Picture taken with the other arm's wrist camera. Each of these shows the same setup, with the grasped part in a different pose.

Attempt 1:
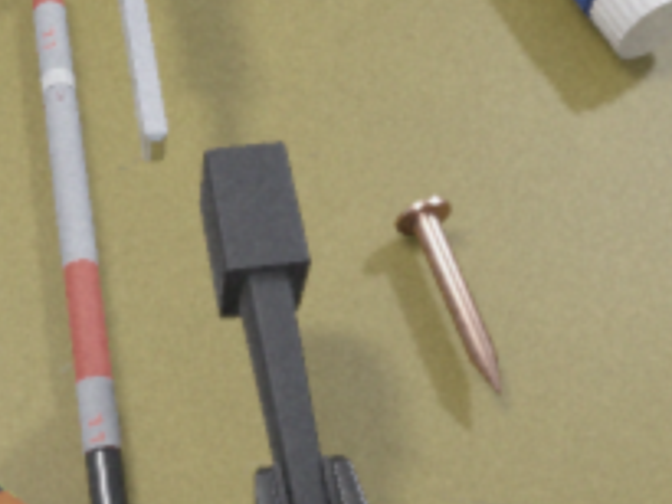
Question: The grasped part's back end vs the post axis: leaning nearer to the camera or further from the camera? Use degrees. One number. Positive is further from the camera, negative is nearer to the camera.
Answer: +1

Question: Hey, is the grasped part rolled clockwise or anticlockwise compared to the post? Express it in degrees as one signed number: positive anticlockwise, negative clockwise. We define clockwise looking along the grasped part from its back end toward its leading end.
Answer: +2
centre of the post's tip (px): (155, 151)

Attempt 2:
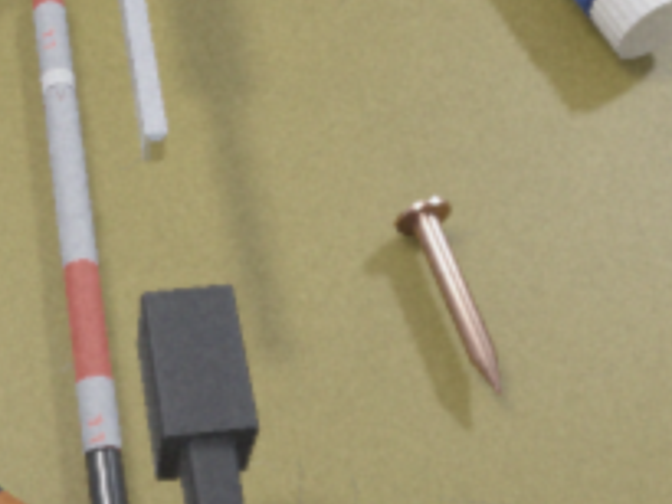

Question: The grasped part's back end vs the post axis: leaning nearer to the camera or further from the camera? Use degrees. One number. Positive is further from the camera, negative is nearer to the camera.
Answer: 0

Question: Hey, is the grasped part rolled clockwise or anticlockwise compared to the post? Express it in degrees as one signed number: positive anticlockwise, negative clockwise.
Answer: 0
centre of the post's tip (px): (155, 151)

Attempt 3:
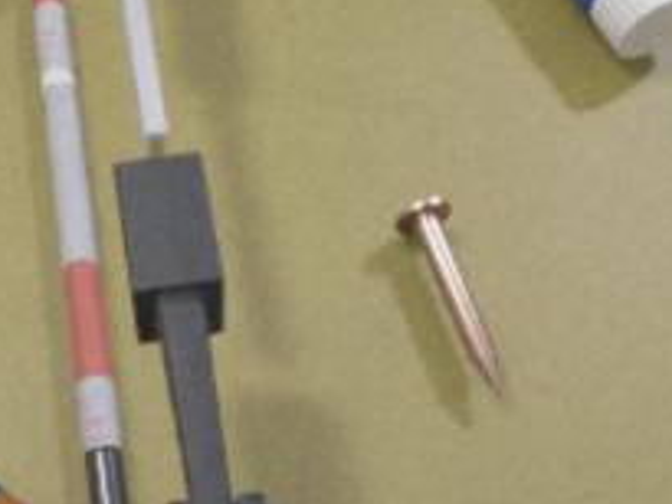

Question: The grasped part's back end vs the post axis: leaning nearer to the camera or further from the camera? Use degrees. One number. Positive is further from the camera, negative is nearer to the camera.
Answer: 0

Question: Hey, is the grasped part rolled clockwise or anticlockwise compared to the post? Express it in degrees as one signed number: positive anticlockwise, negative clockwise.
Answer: +5
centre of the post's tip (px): (155, 151)

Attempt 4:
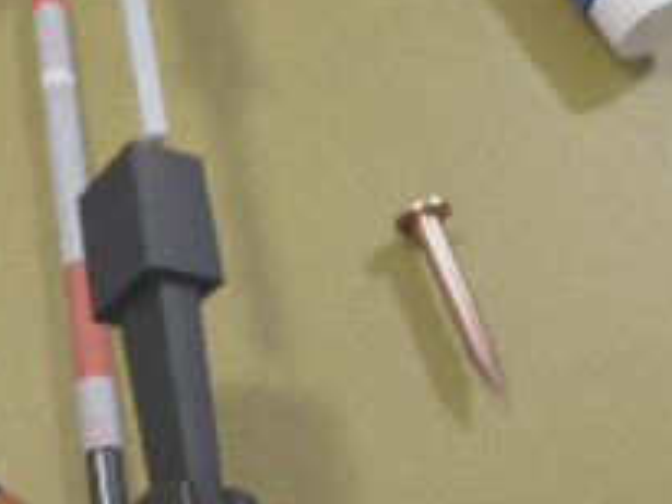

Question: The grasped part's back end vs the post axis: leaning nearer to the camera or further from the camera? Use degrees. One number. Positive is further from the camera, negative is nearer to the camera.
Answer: -1

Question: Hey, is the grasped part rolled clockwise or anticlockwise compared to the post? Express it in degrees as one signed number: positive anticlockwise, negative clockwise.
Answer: -29
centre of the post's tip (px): (155, 151)

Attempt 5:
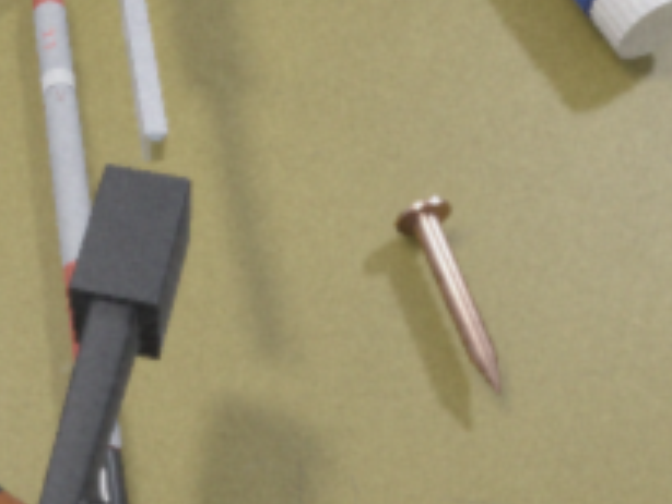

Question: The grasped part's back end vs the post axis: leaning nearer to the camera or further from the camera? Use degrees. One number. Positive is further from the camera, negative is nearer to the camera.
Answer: -3

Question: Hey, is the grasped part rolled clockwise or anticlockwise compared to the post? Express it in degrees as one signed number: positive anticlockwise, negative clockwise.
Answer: +4
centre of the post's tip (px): (155, 151)
